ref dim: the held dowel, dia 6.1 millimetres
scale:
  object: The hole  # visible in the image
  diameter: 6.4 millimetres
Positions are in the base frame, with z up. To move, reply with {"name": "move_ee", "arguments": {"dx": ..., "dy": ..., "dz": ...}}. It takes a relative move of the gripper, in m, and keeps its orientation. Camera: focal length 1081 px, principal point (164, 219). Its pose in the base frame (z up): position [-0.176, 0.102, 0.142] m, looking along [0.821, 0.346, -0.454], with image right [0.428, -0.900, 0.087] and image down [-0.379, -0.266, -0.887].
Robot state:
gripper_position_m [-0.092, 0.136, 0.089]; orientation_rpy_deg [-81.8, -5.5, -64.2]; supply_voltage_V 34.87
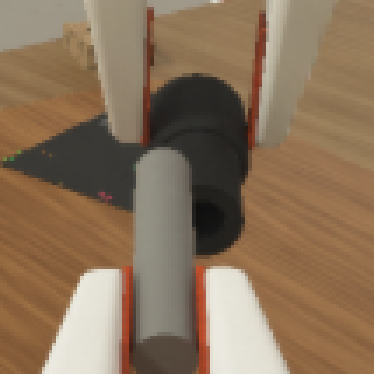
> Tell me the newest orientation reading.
[-81.8, -5.5, -64.2]
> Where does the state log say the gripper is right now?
[-0.092, 0.136, 0.089]
